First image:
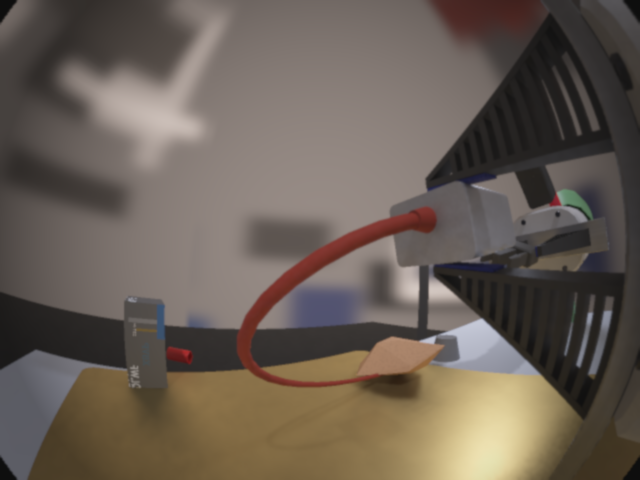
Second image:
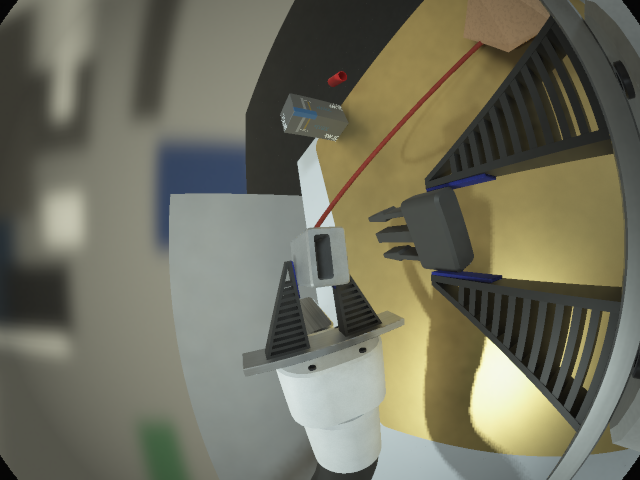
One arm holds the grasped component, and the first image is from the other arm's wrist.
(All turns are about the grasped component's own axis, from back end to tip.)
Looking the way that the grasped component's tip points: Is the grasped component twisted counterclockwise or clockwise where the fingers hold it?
Counterclockwise
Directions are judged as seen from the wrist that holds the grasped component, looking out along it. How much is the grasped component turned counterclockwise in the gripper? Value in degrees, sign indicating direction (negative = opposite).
22
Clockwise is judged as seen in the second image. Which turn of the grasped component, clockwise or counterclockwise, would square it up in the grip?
Clockwise
